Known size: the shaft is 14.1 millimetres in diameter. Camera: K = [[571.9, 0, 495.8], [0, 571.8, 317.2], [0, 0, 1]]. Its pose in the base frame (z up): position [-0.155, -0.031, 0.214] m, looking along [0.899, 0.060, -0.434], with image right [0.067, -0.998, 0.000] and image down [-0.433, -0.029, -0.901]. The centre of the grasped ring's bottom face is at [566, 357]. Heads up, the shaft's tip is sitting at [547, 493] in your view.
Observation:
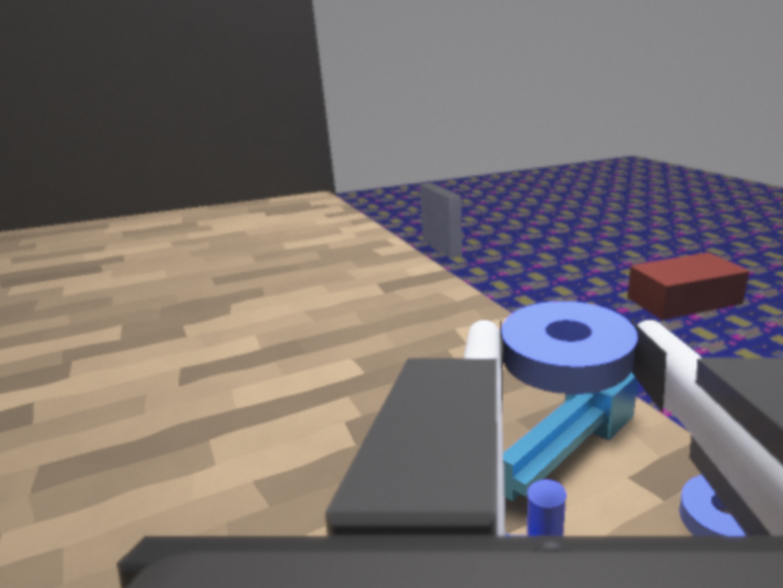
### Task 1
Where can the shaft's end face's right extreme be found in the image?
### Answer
[566, 495]
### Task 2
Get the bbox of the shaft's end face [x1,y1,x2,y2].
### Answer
[527, 480, 566, 507]
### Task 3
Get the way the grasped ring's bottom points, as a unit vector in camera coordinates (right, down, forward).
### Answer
[0.00, 0.89, 0.46]
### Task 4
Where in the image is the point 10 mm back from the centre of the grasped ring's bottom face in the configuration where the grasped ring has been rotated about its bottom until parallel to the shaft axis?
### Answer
[568, 330]
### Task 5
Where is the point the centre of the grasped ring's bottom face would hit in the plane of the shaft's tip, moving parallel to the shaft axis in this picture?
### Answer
[558, 489]
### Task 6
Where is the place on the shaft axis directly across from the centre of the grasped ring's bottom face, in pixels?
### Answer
[553, 360]
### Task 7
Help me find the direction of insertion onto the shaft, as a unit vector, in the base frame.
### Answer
[0.00, 0.00, -1.00]
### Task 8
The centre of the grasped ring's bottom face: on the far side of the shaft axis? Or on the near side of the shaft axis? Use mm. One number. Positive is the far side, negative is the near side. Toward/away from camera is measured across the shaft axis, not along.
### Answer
+2
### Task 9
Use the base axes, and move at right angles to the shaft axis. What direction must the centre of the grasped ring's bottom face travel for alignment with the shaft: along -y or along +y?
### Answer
+y
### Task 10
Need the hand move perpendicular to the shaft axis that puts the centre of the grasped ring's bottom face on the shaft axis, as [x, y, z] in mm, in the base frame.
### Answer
[-2.2, 4.3, 0.0]
